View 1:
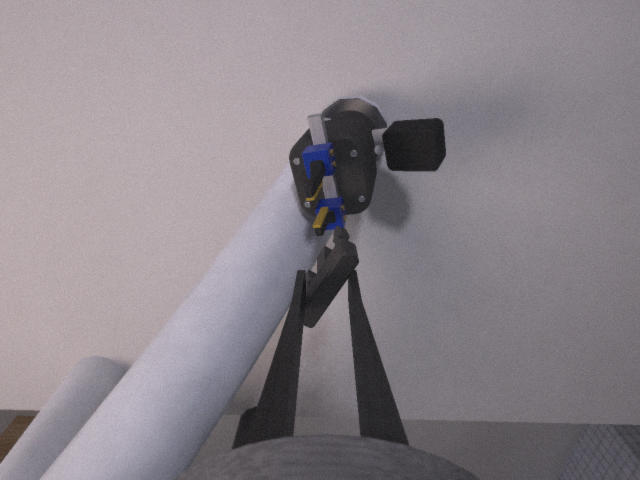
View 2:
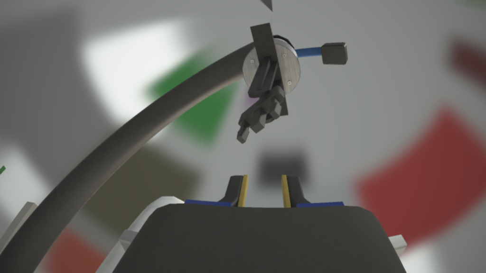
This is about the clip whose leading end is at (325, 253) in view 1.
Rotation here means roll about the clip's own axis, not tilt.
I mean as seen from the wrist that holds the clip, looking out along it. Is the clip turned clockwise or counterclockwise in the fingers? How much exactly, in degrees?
clockwise, 30°
